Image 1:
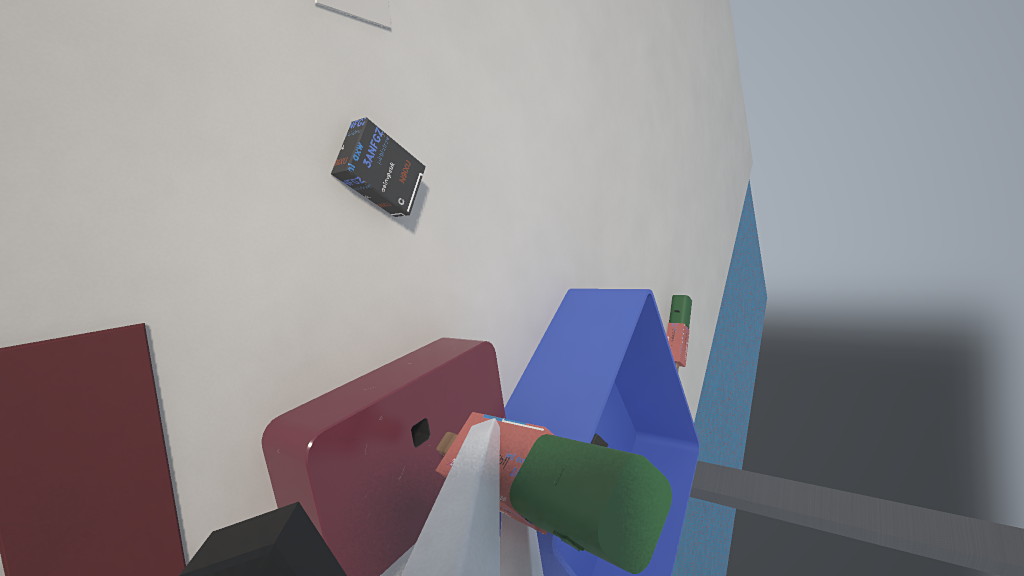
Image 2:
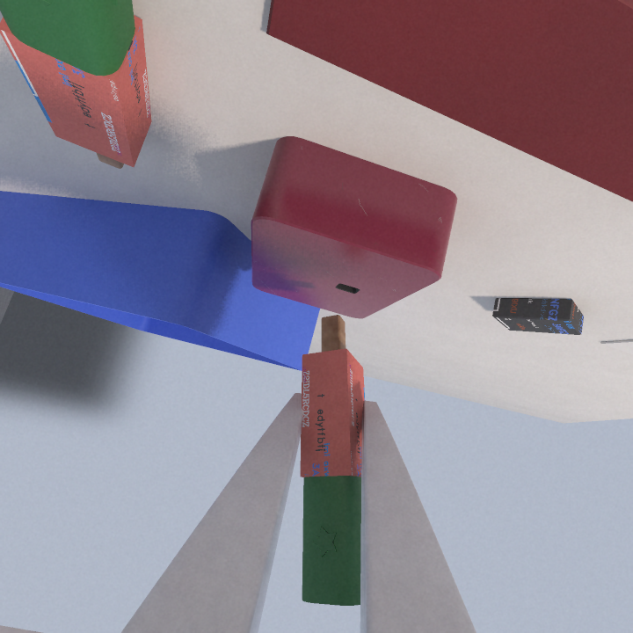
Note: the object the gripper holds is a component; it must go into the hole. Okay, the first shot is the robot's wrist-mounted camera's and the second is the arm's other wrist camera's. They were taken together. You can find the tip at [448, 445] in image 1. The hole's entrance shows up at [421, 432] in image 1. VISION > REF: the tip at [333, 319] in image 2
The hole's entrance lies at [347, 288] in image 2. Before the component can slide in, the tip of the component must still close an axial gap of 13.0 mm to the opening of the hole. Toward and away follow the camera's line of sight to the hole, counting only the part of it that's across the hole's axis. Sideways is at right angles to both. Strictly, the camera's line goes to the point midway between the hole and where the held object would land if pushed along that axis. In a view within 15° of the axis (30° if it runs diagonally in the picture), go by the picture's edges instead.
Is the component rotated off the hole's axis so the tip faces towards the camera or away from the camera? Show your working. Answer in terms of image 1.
If it were straight, the component would be seen about 50° from end-on
It's seen about 28° from end-on
Its tail end leans 50 - 28 = 22° towards the camera, so its tip points away from the camera
Answer: away
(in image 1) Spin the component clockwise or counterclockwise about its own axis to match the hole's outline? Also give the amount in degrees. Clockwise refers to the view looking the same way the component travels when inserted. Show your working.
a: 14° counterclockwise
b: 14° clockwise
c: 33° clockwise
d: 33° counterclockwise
Across its tip, its midline runs from [442, 455] to [454, 436]
Matched to the hole, that would run from [439, 450] to [457, 440]
So it's rolled about 33° counterclockwise
Answer: c
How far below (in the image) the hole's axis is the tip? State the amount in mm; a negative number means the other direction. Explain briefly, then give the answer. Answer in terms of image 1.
Tip at [448, 445], hole at [421, 432]
Gap along the axis ≈ 13.0 mm
Pushed straight in, it lands at [422, 438]
Its miss has a component of 5.3 px down in the image
Scale that way ≈ 2.97 px/mm
Offset = 5.3 / 2.97 = 1.8 mm
Answer: 1.8
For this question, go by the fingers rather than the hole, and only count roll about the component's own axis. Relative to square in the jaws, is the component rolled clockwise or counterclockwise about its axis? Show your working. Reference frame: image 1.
Across its tip, its midline runs from [442, 455] to [454, 436]
Square in the fingers, that would run from [440, 452] to [456, 438]
So it's rolled about 20° counterclockwise
Answer: counterclockwise
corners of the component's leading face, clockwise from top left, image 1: [447, 430], [462, 442], [450, 461], [434, 449]
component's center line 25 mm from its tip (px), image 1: [485, 458]
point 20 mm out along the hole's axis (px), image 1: [462, 443]
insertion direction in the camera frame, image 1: [-0.81, 0.00, 0.58]
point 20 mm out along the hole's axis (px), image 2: [334, 339]
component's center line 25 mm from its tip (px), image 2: [334, 385]
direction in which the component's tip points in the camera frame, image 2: [0.00, -0.90, 0.45]
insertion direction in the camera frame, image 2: [0.25, -0.95, 0.18]
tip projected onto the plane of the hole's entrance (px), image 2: [341, 286]
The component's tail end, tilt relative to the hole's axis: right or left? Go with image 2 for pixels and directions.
right
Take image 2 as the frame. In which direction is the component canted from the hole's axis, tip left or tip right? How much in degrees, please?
14° left
